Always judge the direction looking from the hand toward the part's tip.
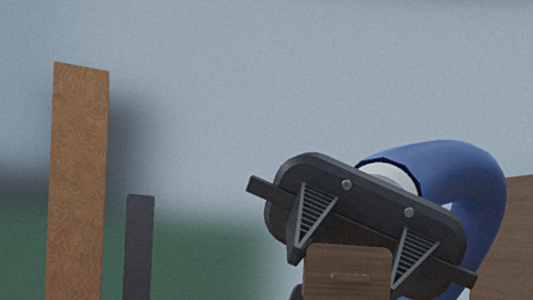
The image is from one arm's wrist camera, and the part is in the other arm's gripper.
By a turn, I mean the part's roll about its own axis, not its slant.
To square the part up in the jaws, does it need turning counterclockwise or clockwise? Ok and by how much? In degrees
counterclockwise, 20°
